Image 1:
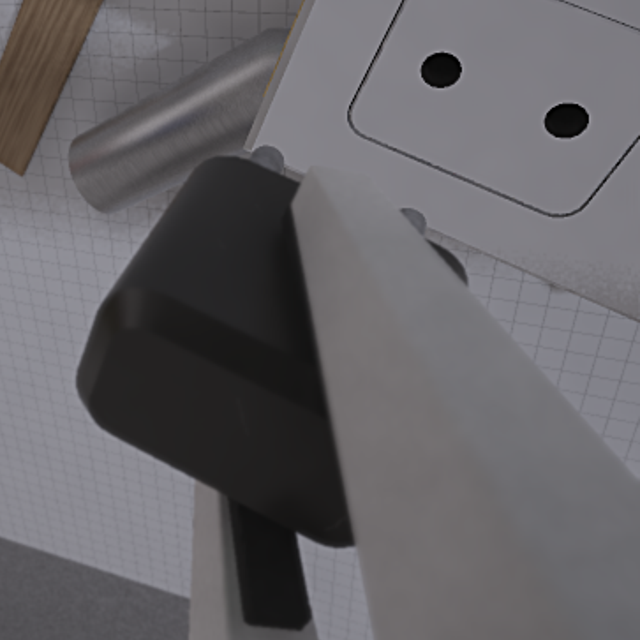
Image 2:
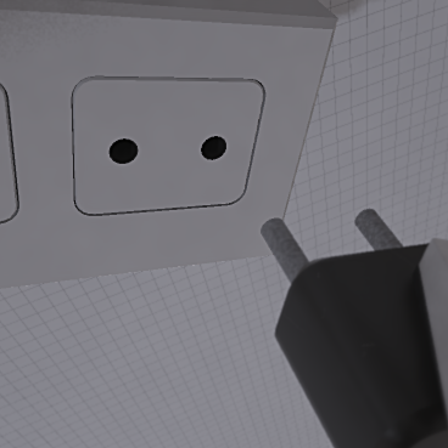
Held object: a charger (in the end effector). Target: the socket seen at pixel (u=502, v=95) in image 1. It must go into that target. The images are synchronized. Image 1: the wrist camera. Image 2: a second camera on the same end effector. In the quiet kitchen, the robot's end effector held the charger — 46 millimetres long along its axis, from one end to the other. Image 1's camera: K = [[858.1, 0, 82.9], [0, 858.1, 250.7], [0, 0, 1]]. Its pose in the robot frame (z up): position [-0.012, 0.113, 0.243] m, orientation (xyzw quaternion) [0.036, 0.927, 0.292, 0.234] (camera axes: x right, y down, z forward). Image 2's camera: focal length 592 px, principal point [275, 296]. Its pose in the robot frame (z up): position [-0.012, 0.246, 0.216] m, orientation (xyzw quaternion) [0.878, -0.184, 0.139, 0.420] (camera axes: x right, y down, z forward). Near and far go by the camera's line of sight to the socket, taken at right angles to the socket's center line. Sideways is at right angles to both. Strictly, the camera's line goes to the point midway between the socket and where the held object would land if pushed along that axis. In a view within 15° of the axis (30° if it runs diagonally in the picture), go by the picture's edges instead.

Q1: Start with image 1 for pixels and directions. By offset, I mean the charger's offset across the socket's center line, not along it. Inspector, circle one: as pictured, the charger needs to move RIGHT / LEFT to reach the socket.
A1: Right

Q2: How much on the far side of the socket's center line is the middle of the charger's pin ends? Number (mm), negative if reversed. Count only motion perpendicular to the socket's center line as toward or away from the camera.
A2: 1.2

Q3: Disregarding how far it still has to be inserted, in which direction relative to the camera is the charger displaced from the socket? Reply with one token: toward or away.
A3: away

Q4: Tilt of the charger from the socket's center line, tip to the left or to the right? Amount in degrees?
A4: 0.0 deg

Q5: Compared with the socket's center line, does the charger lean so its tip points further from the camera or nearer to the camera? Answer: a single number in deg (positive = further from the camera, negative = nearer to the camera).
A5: 1.9

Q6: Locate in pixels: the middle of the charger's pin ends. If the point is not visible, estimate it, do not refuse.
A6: [337, 189]

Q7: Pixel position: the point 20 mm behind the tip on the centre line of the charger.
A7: [302, 276]

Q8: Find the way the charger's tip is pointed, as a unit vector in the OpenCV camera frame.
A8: [0.41, -0.53, 0.74]

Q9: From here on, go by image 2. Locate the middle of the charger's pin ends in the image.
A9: [319, 221]

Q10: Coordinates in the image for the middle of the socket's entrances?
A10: [170, 149]

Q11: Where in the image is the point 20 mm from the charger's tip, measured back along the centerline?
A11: [375, 301]

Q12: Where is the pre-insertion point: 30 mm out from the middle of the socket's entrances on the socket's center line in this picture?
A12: [220, 242]

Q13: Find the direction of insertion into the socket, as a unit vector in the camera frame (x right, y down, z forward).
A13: [-0.40, -0.69, 0.61]

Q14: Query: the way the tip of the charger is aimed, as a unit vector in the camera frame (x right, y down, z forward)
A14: [-0.40, -0.71, 0.58]

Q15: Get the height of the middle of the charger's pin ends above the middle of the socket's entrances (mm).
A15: 33.2

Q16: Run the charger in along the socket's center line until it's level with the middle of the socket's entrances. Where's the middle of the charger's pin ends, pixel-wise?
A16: [249, 125]

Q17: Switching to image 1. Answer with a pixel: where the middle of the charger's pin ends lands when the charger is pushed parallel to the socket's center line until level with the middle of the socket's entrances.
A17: [379, 81]
